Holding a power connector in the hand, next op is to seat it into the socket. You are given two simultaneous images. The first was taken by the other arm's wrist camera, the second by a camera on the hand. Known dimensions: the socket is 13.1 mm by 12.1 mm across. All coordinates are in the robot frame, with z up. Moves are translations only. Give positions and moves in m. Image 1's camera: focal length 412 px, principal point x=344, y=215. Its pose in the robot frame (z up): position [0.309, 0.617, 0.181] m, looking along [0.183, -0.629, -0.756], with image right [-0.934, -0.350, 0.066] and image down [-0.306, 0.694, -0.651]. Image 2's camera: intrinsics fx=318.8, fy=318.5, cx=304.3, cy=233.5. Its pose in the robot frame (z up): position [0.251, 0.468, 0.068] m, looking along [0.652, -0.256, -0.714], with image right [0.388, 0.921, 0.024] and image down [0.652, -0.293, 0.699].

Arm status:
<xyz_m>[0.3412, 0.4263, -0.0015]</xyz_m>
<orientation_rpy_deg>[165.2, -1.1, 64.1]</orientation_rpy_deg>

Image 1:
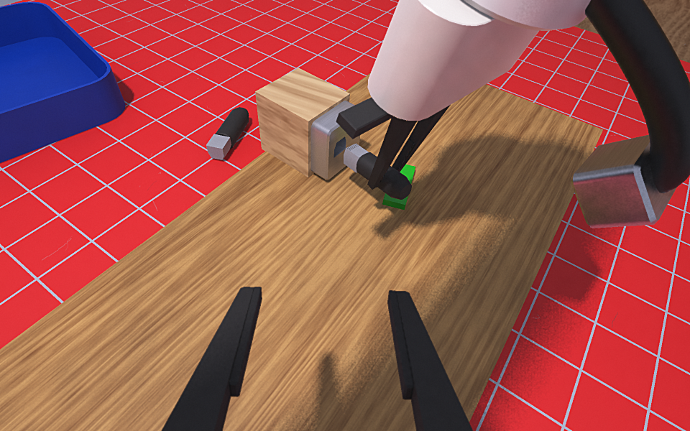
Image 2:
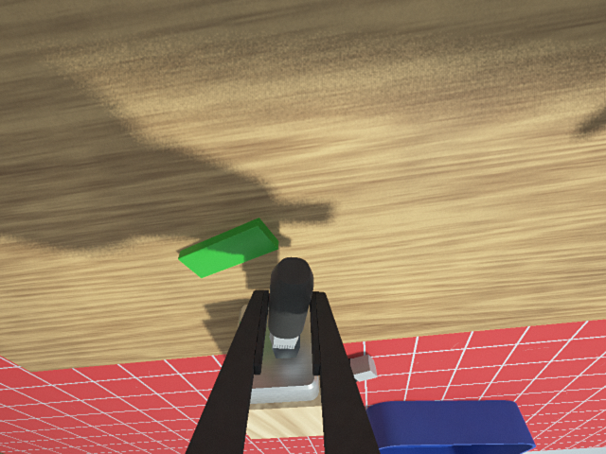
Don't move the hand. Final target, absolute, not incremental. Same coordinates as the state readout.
[0.3412, 0.4263, -0.0015]
